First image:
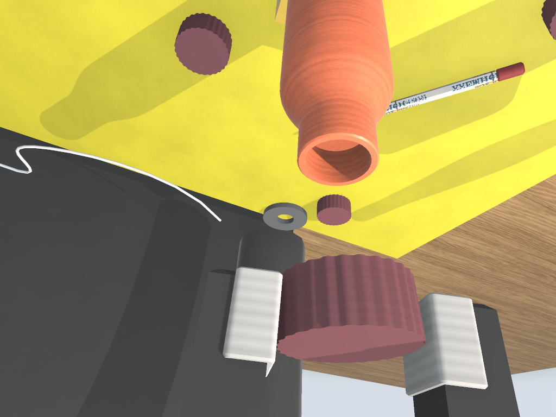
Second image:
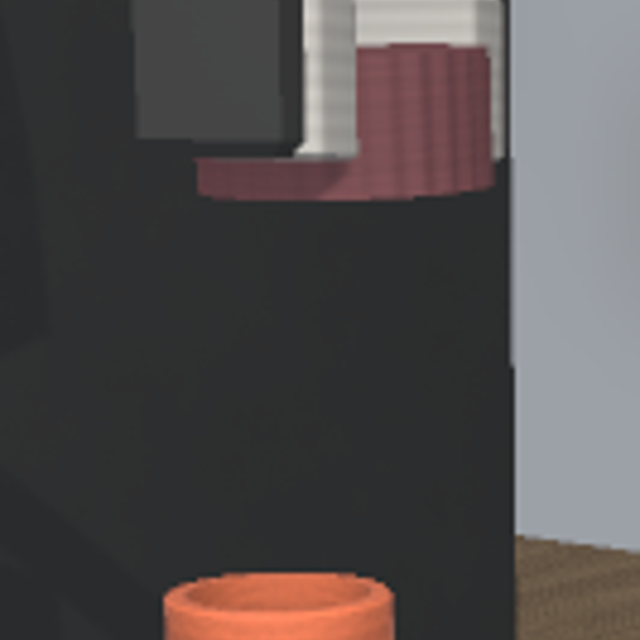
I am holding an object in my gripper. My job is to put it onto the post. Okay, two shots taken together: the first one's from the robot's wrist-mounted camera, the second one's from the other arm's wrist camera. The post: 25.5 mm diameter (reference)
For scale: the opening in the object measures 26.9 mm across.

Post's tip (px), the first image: (337, 162)
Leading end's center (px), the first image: (343, 284)
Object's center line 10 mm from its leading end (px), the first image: (347, 327)
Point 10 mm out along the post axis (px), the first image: (338, 188)
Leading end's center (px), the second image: (346, 187)
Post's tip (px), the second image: (278, 592)
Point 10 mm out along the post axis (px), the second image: (275, 504)
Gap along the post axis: 45 mm
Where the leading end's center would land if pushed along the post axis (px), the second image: (358, 594)
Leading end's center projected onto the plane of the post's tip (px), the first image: (339, 142)
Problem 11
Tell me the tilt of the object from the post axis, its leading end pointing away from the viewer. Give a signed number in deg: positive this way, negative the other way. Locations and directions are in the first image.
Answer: -1
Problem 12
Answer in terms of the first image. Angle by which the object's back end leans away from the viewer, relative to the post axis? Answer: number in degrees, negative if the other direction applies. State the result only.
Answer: +1
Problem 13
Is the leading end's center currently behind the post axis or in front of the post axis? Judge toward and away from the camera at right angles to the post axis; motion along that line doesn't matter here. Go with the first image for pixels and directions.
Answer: In front
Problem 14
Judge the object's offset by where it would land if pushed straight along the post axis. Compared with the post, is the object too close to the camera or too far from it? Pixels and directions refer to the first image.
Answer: Too close
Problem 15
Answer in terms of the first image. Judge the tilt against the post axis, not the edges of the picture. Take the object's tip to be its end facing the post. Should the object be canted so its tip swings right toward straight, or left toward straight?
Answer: Right
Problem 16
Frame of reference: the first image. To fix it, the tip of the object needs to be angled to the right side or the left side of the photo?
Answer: It needs to be angled to the right side.
